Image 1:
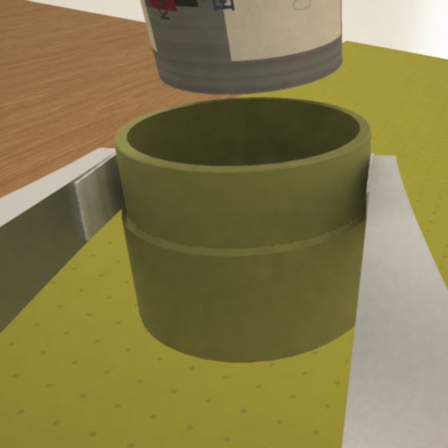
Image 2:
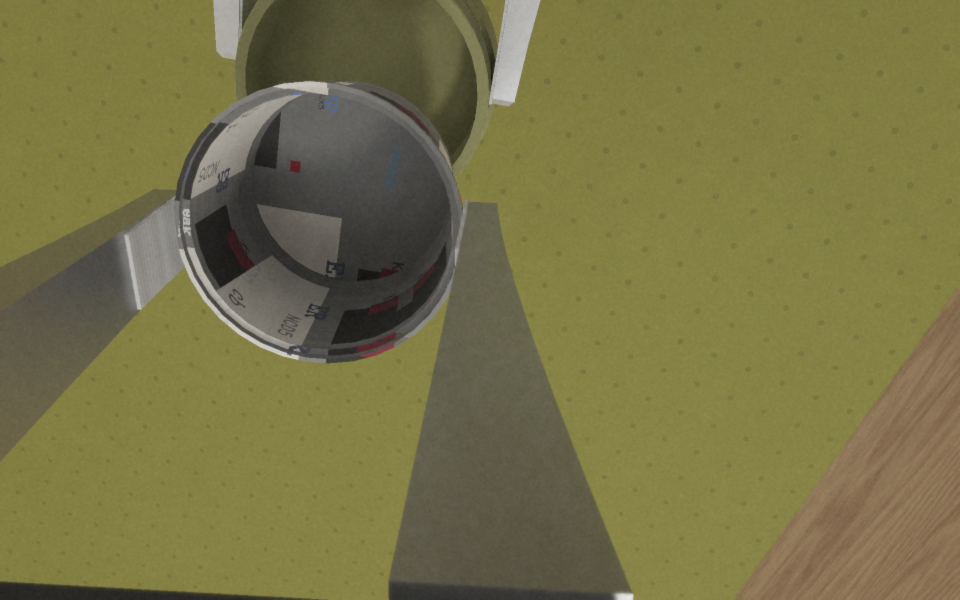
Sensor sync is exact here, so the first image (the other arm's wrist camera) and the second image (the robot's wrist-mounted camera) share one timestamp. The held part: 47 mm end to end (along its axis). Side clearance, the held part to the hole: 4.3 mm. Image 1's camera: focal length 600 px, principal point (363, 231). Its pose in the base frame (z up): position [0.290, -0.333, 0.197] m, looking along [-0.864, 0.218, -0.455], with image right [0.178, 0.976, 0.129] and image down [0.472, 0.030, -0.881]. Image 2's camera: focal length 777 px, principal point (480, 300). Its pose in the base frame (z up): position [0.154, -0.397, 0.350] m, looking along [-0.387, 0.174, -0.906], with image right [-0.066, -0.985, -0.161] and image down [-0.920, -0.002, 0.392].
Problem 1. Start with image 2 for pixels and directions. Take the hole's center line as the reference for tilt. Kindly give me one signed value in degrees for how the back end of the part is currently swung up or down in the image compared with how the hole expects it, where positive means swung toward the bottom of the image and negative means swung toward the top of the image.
-5°

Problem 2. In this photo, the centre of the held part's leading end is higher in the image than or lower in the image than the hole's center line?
lower

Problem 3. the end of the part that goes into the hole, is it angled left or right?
left

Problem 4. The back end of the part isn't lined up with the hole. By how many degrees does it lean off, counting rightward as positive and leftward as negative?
+3°
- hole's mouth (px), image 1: (246, 127)
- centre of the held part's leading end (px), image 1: (252, 64)
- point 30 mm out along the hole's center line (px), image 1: (238, 12)
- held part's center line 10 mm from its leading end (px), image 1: (248, 30)
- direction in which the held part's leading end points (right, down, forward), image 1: [0.03, 0.85, 0.53]
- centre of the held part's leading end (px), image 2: (352, 186)
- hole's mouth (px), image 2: (361, 93)
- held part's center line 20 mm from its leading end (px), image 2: (340, 202)
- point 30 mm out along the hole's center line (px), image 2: (337, 116)
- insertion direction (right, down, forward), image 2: [0.05, -0.42, 0.90]
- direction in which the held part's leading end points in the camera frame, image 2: [-0.01, -0.34, 0.94]
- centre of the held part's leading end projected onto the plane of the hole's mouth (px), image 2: (361, 173)
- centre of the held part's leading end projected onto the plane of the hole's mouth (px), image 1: (255, 106)

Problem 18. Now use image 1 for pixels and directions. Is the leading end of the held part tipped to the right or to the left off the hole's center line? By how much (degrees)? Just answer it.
4 degrees right
